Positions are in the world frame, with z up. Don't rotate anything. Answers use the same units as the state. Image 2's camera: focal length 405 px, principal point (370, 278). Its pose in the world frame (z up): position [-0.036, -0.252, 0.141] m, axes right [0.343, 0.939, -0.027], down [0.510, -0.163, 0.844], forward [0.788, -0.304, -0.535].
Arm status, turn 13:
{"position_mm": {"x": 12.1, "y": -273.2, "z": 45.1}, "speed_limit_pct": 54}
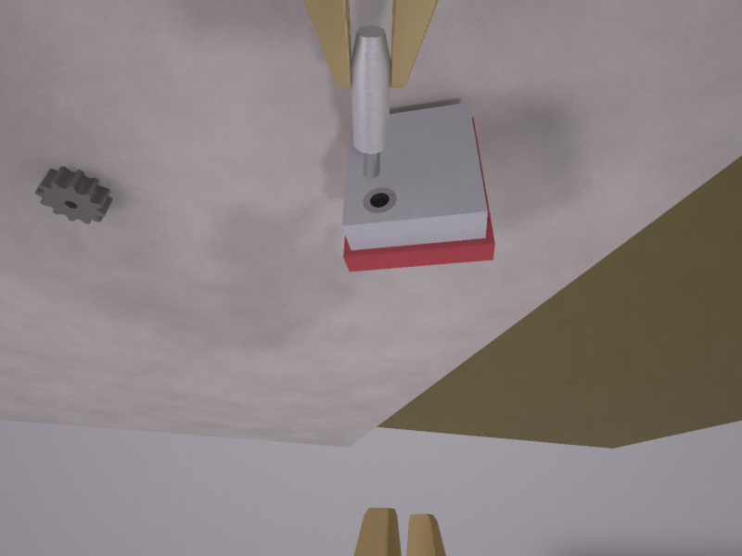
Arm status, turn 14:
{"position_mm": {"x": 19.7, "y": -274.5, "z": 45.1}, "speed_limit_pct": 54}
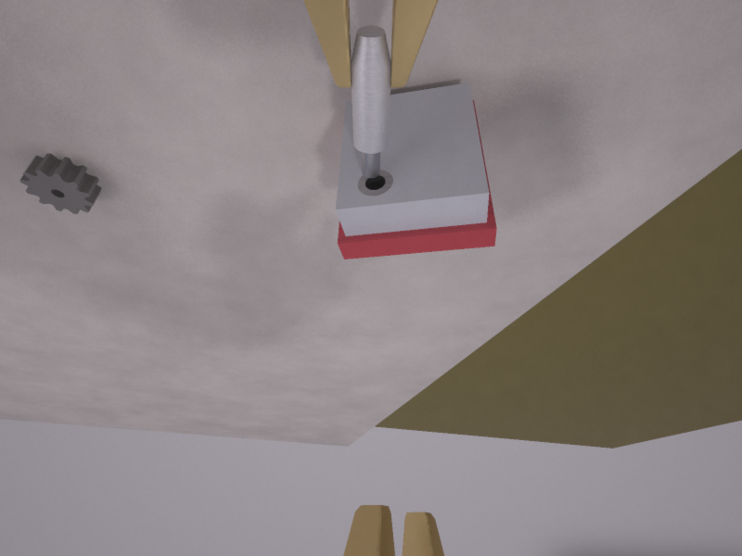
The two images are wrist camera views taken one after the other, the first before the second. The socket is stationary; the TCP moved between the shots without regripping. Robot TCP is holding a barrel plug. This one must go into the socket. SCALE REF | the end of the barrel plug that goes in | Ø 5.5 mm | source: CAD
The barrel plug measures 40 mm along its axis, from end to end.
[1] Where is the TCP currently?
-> {"x": 19.7, "y": -274.5, "z": 45.1}

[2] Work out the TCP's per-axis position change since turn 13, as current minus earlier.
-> {"x": 7.6, "y": -1.3, "z": 0.0}
